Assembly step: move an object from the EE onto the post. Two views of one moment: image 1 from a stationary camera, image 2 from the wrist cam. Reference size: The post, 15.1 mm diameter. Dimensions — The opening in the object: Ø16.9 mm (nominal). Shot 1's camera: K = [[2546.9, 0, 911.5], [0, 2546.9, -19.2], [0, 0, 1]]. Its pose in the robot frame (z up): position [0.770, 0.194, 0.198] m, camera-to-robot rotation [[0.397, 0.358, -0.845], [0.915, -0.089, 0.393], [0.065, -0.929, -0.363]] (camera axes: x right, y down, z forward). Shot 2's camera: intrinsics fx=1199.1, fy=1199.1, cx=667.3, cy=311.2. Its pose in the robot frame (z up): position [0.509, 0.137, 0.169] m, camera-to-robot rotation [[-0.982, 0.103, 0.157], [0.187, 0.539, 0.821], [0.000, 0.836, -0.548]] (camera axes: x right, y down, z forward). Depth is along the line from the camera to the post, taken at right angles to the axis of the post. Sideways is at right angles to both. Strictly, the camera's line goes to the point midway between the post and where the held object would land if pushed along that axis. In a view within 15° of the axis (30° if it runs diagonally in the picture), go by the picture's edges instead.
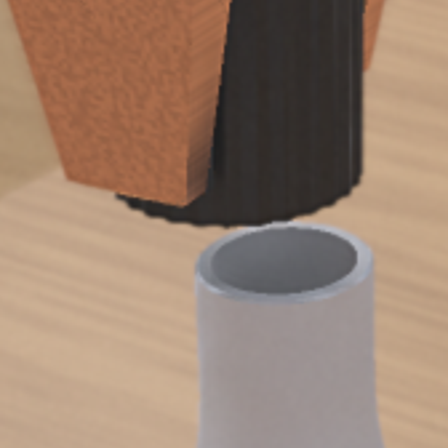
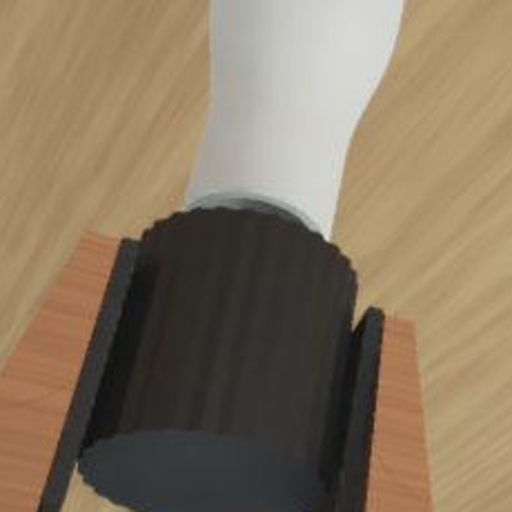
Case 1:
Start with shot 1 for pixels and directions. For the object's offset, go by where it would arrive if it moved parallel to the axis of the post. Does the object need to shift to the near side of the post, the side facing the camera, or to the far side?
near
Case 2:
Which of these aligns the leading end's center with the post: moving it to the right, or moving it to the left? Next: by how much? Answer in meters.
right, 0.0037 m
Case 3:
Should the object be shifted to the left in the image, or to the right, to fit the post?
It should be shifted to the right.
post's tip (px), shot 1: (284, 259)
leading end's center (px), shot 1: (237, 173)
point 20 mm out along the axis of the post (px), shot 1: (279, 47)
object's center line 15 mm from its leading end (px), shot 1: (233, 11)
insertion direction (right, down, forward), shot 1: [-0.07, 0.93, 0.36]
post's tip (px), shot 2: (254, 234)
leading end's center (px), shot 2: (249, 271)
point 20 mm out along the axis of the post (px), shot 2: (215, 400)
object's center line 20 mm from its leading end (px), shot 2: (211, 453)
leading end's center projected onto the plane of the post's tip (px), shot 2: (263, 212)
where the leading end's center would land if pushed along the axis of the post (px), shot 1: (240, 251)
